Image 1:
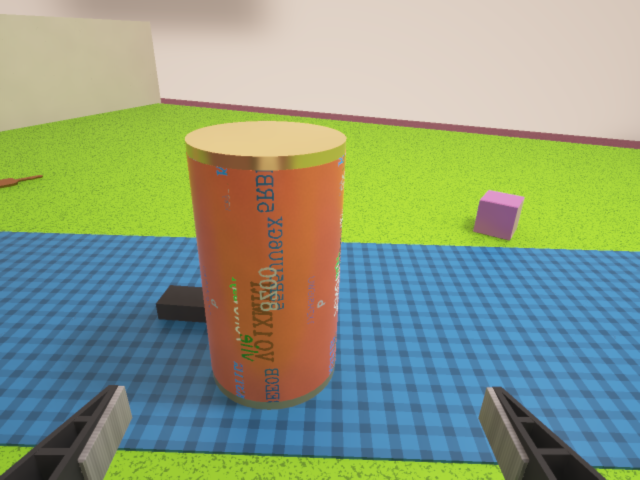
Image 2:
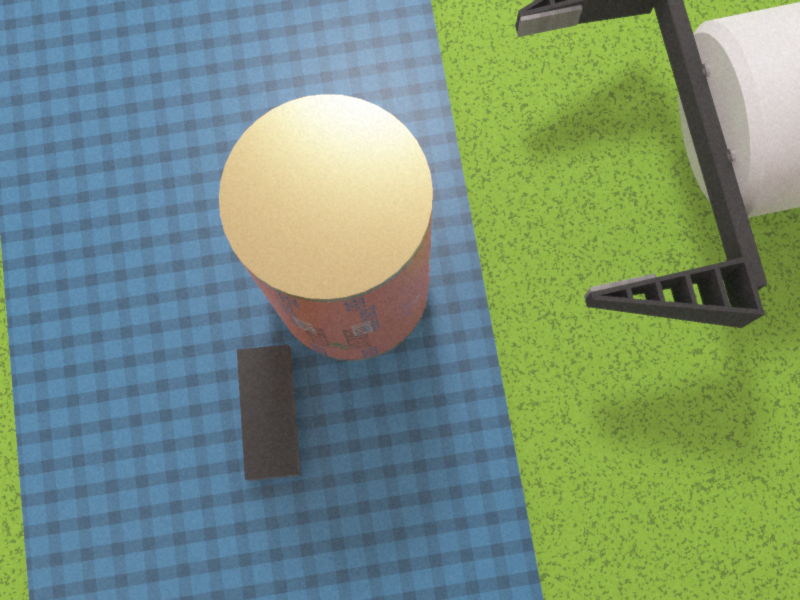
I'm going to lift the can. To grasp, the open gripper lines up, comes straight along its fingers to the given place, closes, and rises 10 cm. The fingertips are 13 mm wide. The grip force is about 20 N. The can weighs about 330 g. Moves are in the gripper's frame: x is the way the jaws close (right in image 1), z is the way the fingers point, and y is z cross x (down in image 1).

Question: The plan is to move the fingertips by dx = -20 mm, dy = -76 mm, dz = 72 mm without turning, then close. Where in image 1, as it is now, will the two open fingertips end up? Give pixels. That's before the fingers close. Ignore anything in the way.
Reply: [114, 98] and [398, 104]

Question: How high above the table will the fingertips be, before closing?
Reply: 137 mm

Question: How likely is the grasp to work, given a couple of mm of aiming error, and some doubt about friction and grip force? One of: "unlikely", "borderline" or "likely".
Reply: unlikely

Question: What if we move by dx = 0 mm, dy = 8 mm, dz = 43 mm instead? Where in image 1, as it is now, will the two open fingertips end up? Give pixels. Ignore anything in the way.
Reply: [175, 332] and [439, 334]

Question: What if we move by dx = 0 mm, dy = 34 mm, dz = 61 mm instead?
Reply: [194, 350] and [420, 351]

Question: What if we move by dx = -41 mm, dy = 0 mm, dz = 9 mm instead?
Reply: [7, 378] and [344, 380]

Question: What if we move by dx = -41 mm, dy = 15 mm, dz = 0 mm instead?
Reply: [3, 436] and [343, 437]

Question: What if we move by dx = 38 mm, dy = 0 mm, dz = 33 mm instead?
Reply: [268, 331] and [549, 333]

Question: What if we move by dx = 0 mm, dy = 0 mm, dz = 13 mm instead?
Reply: [145, 369] and [467, 370]

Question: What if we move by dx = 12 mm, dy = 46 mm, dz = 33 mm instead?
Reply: [208, 418] and [459, 419]

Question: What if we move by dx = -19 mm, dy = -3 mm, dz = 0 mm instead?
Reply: [60, 392] and [419, 394]
